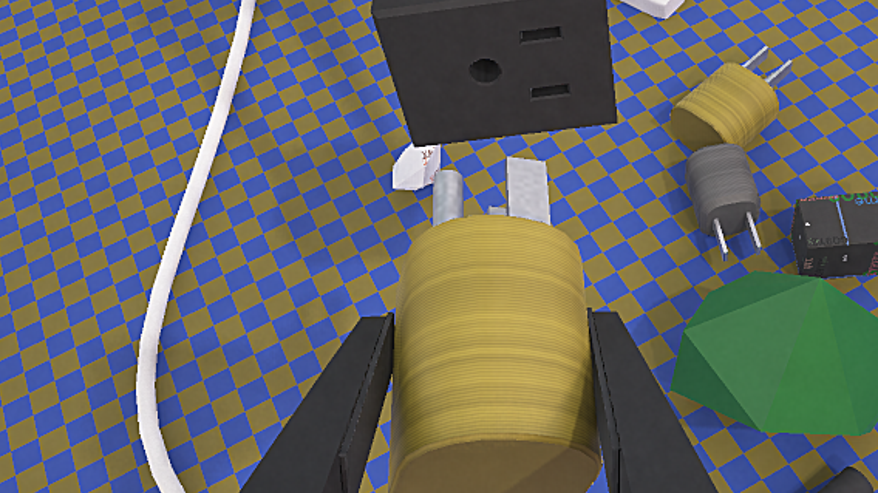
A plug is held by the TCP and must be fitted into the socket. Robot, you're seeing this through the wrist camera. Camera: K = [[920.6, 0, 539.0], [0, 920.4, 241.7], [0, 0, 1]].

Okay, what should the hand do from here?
Tilt the plug's rear end 6° to the near side, pivoting on its tip. Turn it 22° counterclockwise, as seen from its rear end. Move the plug 5.6 mm right and 1.3 mm to the near side. Then slide it straight in.
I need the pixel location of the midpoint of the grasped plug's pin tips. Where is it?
(484, 181)
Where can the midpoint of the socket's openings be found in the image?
(517, 68)
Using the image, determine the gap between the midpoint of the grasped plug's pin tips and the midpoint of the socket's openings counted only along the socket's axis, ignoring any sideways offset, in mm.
28.0 mm
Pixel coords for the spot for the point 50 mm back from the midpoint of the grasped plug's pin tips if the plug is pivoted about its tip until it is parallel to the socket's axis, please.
(479, 462)
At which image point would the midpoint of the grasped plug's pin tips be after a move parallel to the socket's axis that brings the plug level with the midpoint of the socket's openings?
(486, 73)
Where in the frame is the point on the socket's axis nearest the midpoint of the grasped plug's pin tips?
(519, 176)
